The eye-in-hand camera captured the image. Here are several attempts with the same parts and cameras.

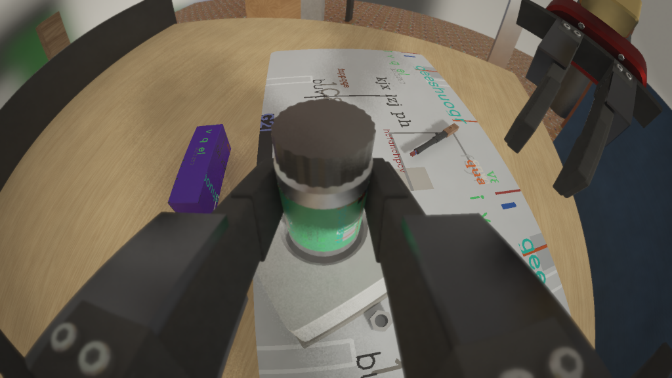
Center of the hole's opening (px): (323, 224)
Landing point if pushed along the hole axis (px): (323, 228)

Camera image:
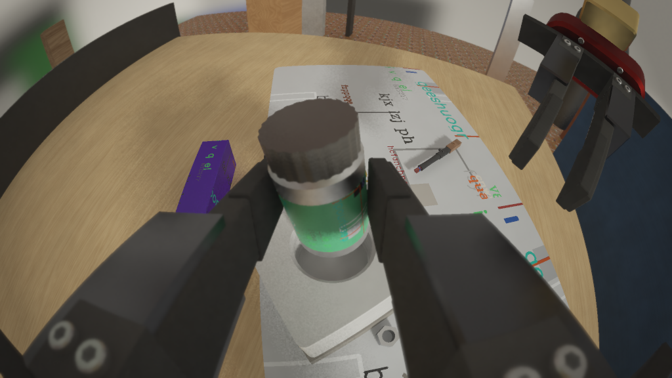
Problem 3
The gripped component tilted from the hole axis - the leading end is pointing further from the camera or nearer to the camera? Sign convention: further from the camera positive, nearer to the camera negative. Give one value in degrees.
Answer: 0
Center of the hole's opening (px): (332, 242)
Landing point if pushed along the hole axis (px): (333, 238)

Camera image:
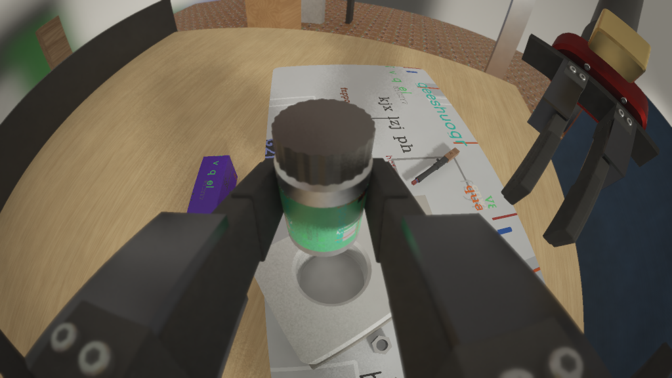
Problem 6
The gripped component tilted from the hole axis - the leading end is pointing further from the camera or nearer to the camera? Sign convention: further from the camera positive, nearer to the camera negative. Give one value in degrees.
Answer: -1
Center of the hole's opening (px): (331, 268)
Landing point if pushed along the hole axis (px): (325, 250)

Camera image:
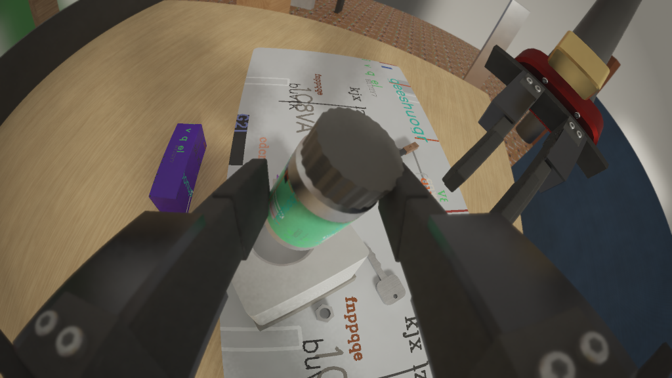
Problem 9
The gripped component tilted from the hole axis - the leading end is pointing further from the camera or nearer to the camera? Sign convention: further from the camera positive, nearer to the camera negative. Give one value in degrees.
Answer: 7
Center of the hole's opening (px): (281, 231)
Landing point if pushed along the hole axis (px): (294, 243)

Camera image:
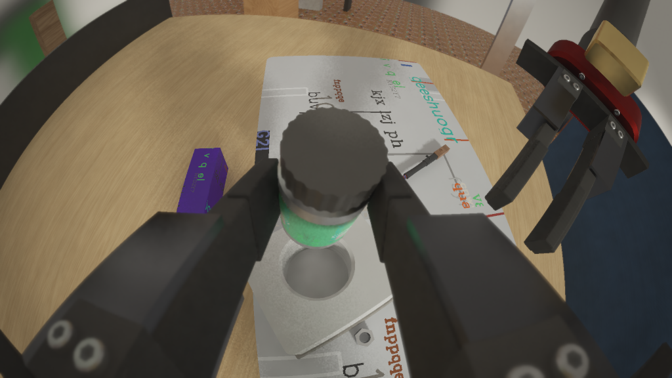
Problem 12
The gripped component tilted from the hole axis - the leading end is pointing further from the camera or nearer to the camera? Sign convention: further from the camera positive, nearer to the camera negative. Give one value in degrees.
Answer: 11
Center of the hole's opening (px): (316, 263)
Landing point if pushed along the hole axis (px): (316, 241)

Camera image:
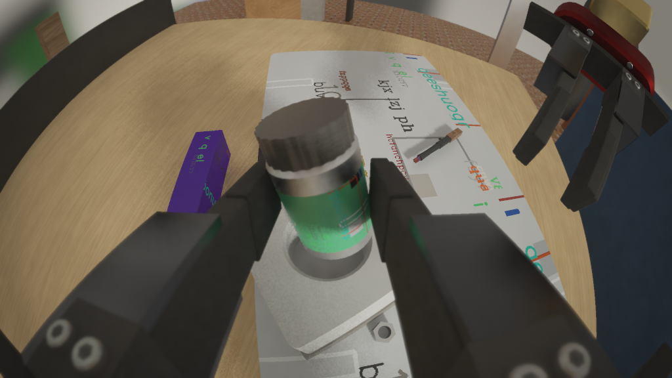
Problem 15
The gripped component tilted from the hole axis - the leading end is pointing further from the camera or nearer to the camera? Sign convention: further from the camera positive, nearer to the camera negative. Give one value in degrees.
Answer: -11
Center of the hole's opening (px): (326, 238)
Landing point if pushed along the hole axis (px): (337, 237)

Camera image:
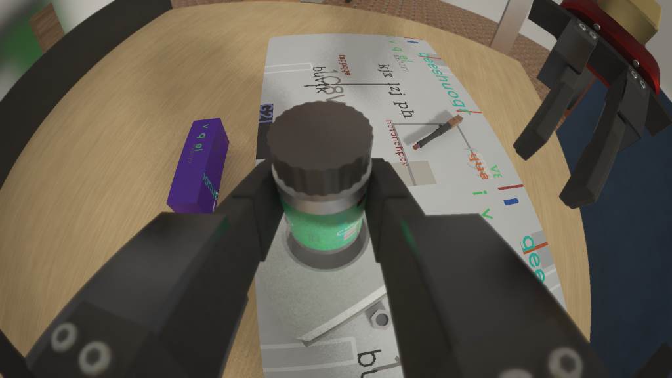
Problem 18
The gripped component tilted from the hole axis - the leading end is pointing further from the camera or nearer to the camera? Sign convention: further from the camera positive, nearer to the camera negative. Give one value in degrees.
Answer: 0
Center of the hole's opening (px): (325, 229)
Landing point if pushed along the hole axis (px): (325, 224)

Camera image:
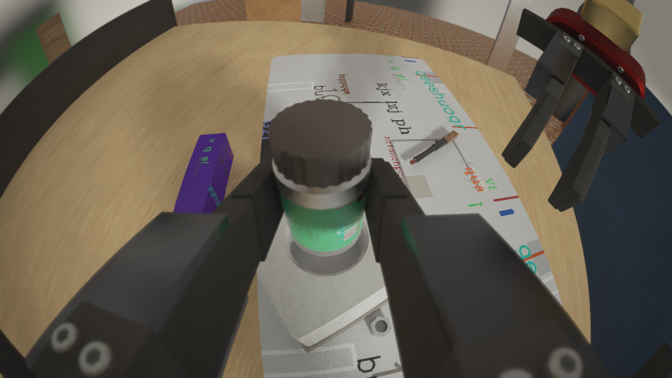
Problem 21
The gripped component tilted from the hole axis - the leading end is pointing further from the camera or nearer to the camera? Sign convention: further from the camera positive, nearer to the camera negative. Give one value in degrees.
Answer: 0
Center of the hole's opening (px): (326, 236)
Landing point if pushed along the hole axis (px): (326, 236)
